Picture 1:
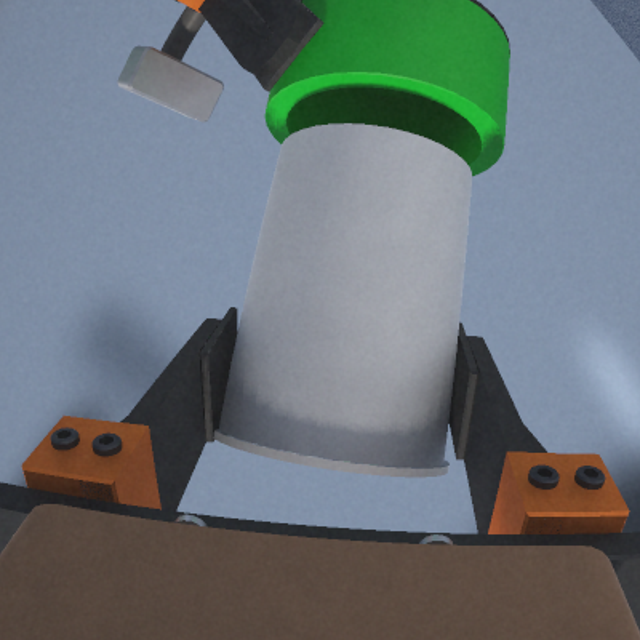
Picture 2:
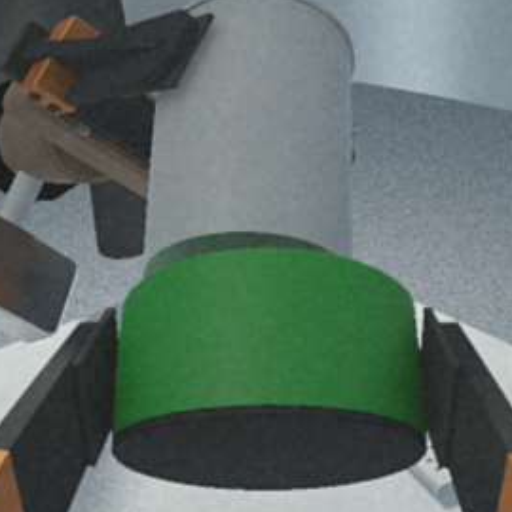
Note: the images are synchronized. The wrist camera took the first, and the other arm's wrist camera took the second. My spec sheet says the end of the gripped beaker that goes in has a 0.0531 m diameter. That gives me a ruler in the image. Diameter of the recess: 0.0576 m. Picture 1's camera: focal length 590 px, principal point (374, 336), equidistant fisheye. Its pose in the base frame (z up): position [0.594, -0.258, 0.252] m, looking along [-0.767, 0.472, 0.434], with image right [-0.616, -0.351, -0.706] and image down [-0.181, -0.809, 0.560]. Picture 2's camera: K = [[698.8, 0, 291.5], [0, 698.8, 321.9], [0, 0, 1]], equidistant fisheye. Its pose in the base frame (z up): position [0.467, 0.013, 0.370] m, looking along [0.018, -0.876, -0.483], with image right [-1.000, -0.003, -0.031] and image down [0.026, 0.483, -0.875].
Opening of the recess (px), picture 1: (383, 138)
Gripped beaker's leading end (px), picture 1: (375, 167)
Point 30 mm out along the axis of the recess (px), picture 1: (368, 234)
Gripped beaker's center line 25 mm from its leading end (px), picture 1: (361, 253)
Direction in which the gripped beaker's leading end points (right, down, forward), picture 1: [0.15, -0.98, 0.09]
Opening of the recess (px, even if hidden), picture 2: (268, 321)
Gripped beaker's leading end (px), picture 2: (247, 284)
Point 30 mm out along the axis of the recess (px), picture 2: (268, 216)
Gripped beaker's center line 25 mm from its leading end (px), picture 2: (250, 201)
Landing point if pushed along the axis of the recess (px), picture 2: (247, 328)
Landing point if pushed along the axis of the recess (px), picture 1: (381, 128)

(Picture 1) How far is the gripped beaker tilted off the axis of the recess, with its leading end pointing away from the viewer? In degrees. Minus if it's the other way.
-2

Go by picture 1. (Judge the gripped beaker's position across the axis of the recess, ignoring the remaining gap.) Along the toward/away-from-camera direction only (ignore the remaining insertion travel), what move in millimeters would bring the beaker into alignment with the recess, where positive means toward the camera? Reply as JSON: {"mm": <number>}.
{"mm": -7}

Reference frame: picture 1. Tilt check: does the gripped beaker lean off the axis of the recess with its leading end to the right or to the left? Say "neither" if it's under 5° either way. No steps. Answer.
neither

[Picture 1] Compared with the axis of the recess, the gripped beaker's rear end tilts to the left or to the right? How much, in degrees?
1° left

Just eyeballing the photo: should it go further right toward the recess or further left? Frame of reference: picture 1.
It should go further right.
